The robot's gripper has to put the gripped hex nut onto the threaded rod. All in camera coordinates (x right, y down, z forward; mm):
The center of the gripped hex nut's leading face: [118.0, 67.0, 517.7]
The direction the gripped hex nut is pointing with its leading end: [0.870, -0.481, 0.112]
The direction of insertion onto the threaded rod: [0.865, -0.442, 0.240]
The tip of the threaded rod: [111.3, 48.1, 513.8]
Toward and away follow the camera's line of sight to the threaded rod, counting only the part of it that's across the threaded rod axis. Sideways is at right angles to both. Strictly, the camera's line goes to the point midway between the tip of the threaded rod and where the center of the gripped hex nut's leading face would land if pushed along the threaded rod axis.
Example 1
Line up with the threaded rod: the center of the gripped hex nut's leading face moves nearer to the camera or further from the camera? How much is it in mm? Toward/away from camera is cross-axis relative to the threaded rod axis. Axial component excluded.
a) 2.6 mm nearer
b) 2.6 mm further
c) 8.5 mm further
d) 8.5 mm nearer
d

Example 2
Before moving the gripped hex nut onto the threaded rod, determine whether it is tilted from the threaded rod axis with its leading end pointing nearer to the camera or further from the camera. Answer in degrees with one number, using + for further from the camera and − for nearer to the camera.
-8

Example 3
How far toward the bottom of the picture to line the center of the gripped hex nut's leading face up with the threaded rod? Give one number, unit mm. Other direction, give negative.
-18.5

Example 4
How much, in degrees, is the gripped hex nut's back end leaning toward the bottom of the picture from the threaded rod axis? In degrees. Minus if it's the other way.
0
